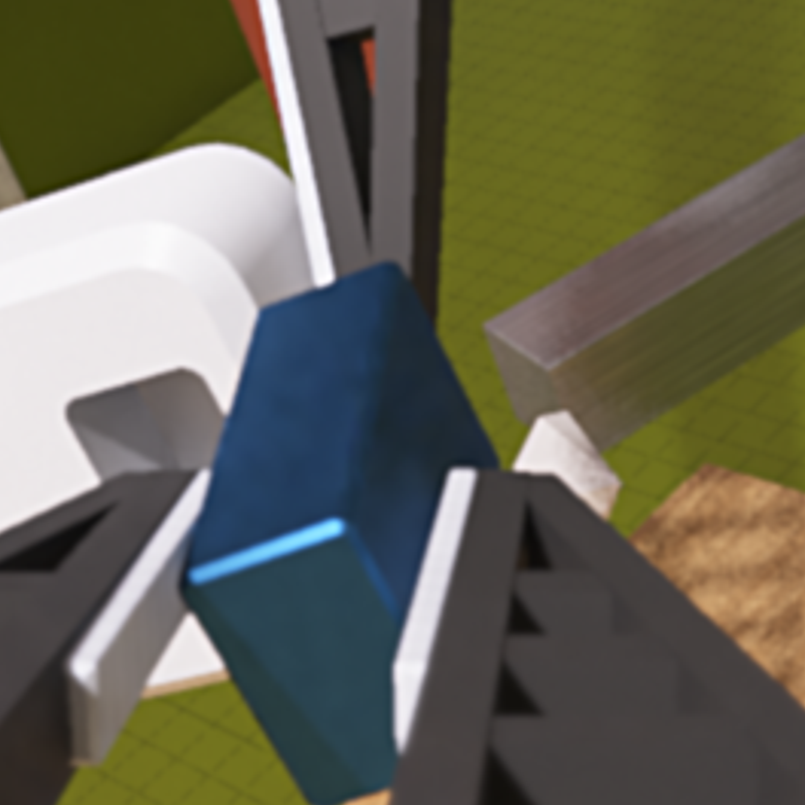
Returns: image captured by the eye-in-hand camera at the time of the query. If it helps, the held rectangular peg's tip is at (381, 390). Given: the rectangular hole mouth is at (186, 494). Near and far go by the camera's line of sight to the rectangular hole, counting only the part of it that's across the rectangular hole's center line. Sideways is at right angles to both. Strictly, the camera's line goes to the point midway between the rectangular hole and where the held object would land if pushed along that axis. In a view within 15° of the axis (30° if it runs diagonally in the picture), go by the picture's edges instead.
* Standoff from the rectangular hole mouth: 0.0017 m
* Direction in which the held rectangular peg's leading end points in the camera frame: [0.00, -0.53, 0.85]

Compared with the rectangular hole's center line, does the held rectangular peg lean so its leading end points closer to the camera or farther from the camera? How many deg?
6.7° farther

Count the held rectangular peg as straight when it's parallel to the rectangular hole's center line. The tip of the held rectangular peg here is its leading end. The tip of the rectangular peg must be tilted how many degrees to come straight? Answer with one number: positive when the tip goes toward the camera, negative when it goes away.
+6.7°

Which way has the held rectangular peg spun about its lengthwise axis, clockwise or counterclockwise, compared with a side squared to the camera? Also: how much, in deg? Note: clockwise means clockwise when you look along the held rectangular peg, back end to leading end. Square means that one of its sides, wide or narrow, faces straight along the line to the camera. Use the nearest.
34.1° counterclockwise

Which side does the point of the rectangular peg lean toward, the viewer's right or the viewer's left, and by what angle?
The viewer's left, 10.1°

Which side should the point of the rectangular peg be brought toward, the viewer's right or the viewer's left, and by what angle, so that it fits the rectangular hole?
The viewer's right, 10.1°
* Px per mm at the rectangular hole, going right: 13.8
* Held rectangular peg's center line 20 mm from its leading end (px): (352, 548)

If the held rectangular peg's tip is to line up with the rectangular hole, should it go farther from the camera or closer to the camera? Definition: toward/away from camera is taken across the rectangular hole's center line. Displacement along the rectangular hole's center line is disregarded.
Farther

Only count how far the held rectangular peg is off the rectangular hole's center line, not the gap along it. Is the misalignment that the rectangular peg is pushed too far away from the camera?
No
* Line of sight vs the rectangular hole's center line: 38.9°

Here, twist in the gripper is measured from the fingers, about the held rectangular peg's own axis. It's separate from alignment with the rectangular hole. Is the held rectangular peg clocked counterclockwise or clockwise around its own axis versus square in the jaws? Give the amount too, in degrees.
22.1° counterclockwise
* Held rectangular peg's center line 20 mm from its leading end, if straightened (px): (284, 545)
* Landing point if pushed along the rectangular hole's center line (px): (388, 378)
